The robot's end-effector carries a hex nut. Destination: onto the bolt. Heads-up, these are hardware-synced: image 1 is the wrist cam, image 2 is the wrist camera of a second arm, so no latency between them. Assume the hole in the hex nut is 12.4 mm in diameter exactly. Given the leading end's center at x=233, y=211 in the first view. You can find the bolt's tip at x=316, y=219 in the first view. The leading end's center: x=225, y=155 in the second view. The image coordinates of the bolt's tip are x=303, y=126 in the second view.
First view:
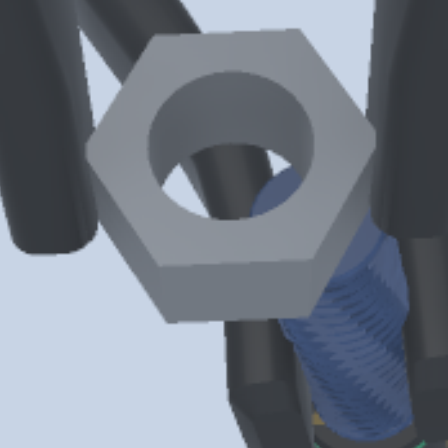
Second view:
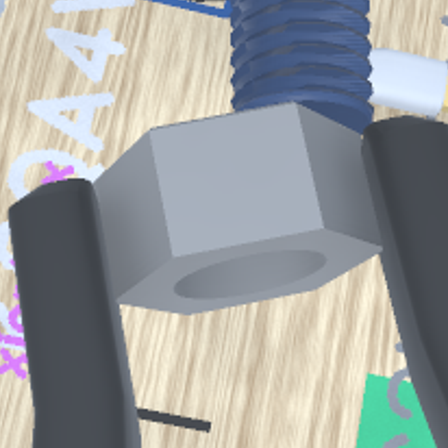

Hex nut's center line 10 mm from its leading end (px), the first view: x=230, y=146
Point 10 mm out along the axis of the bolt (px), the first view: x=296, y=155
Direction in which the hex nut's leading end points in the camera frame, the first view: [0.04, 0.30, 0.95]
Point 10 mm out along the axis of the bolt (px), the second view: x=306, y=243
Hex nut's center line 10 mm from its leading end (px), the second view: x=249, y=273
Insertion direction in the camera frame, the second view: [-0.03, -0.96, 0.29]
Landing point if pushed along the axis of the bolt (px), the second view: x=225, y=126
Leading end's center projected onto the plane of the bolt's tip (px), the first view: x=239, y=226
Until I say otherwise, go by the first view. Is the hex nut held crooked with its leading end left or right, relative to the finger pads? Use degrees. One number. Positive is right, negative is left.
0
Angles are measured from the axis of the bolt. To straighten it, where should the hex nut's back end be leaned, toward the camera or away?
It should be leaned away from the camera.
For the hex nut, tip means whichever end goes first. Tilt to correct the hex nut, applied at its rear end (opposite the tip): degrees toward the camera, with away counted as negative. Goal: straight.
-4°
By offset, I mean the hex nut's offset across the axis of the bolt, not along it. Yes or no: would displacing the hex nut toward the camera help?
Yes
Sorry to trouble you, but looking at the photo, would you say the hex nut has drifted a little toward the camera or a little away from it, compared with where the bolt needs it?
away
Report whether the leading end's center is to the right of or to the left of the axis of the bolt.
Left
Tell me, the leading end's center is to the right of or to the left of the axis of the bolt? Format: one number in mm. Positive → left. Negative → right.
6.1
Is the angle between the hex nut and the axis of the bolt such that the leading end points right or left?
Left
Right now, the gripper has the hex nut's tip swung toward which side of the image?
Left
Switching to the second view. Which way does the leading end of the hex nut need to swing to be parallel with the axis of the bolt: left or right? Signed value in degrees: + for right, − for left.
10
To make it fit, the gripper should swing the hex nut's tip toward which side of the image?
Right
